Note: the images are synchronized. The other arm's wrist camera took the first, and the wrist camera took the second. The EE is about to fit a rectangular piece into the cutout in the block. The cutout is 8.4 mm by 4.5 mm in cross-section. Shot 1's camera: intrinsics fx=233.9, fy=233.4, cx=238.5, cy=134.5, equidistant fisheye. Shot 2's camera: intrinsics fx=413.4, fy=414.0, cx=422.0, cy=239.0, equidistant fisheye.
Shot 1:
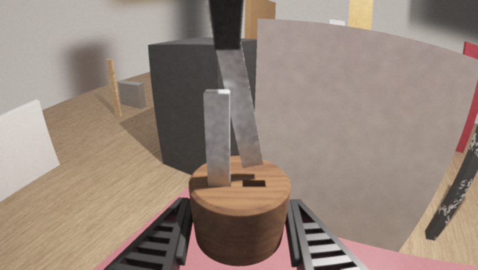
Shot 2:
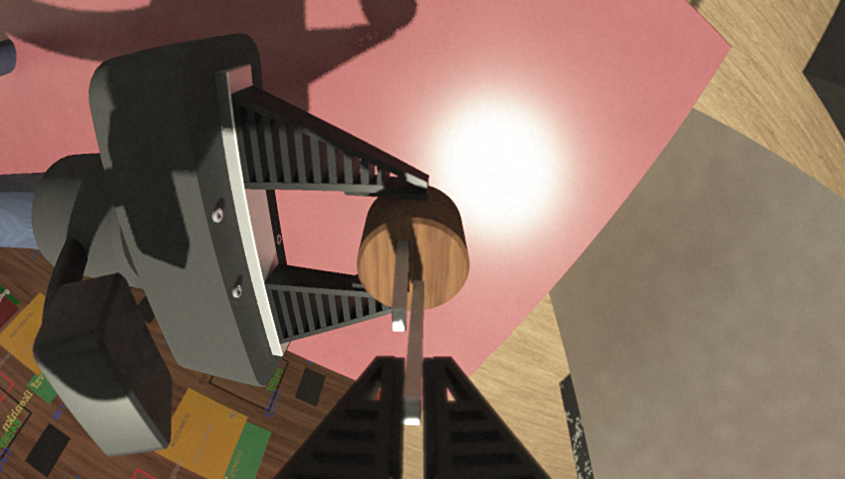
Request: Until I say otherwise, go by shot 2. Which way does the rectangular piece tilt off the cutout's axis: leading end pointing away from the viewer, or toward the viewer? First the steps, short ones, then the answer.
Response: Leading end at [418, 290]
50 mm back along its center line: [413, 386]
If it were straight, that would be at [419, 416]
The difference has a component of 25.5 px toward the viewer
At about 2.5 px/mm, that's 25.5 / 2.5 = 10.2 mm
Its rear end leans asin(10.2 / 50) = 12° that way, so its leading end points away from the viewer
So: away

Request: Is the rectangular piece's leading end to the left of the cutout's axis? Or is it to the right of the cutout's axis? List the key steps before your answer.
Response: Leading end at [418, 290], cutout at [403, 282]
Gap along the axis ≈ 4.9 mm
Pushed straight in, it lands at [418, 281]
Its miss has a component of 15.7 px to the right
Scale that way ≈ 2.92 px/mm
Offset = 15.7 / 2.92 = 5.4 mm
So: right

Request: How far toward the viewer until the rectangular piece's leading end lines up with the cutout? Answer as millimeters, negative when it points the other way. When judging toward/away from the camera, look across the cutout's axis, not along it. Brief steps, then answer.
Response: Shot 2: leading end at [418, 290], cutout at [403, 282]
Shot 1: leading end at [252, 164], cutout at [254, 183]
Let g be the gap along the axis, d the offset away from shot 2's camera, and s the offset to the right in shot 2
s ≈ 5.4 mm
In shot 2 it looks 2.5 mm out along the axis: 0.6 g + 0.8 d - 0.03 s = 2.5
In shot 1 it looks 7.1 mm out along the axis: 0.82 g + 0.03 d + 0.57 s = 7.1
Solving: g = 4.9 mm, d = -0.4 mm
So: -0.4

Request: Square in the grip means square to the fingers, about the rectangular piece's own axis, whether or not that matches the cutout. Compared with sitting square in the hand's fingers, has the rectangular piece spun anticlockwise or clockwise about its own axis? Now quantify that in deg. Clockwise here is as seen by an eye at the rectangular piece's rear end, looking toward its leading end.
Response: 0°

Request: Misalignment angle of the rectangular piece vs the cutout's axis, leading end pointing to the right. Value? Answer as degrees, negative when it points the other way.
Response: 2

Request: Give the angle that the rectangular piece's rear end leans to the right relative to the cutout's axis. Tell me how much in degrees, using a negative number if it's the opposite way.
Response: -2
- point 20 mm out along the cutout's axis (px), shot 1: [256, 132]
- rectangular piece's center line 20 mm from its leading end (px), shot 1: [242, 114]
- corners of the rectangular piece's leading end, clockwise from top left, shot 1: [243, 163], [261, 160], [262, 164], [243, 167]
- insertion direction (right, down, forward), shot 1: [-0.01, 0.92, 0.39]
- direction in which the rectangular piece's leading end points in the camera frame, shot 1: [0.19, 0.89, 0.40]
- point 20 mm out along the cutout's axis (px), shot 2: [401, 321]
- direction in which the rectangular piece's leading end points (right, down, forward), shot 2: [0.02, -0.32, 0.95]
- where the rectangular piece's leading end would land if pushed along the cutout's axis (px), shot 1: [252, 175]

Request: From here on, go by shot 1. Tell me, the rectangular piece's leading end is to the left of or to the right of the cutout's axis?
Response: left

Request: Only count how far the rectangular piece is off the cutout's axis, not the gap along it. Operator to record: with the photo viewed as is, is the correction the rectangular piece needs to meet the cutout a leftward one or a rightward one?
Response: Rightward
